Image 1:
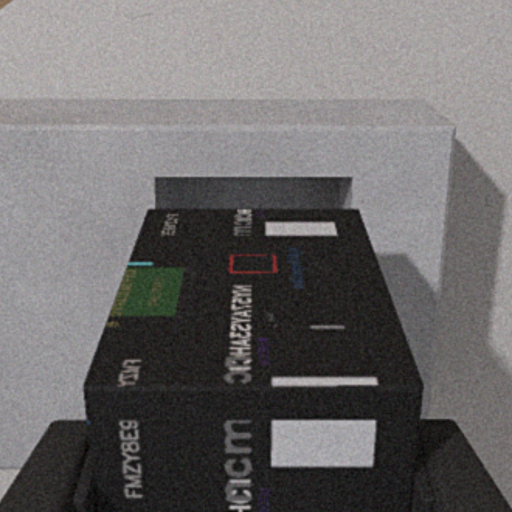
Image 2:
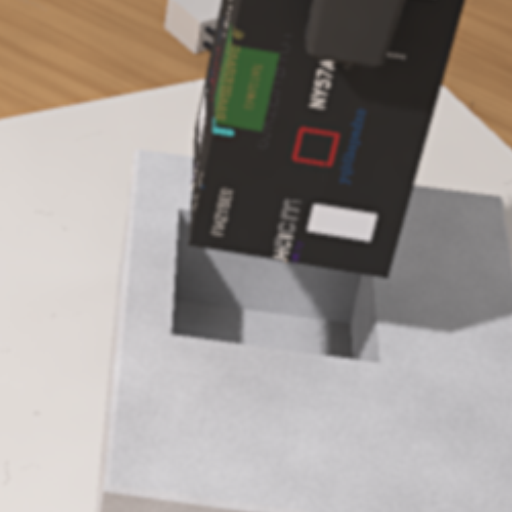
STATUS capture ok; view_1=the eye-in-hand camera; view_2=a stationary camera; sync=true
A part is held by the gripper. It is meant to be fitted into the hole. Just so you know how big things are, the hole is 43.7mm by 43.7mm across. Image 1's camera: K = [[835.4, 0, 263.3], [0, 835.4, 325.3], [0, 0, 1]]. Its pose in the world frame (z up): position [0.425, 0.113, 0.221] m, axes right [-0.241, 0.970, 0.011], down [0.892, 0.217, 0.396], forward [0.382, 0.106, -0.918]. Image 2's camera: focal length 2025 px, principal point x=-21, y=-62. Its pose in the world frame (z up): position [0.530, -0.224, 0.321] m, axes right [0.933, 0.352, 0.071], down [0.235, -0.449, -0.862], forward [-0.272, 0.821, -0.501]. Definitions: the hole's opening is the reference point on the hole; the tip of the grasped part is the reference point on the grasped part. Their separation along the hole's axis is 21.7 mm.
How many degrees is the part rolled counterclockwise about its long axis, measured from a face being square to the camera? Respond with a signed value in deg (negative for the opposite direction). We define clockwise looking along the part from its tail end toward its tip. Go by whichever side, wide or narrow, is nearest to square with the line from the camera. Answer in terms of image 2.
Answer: 9
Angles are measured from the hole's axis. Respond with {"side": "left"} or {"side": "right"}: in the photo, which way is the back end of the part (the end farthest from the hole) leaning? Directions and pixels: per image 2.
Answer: {"side": "right"}
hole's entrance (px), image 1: x=253, y=270
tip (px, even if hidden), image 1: x=253, y=303
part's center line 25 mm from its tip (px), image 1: x=253, y=361
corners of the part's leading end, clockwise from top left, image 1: x=150, y=210, x=355, y=210, x=346, y=388, x=160, y=388
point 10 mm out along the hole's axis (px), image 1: x=253, y=286
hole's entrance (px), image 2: x=274, y=282
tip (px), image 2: x=286, y=203
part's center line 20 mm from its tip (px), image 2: x=304, y=127
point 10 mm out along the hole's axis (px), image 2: x=281, y=246
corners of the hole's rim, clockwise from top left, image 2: x=178, y=208, x=370, y=233, x=379, y=363, x=171, y=334
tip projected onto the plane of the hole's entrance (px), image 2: x=272, y=282
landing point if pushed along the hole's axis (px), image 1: x=253, y=268
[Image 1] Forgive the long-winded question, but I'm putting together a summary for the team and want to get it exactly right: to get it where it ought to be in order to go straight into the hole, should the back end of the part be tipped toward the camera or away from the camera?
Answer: Toward
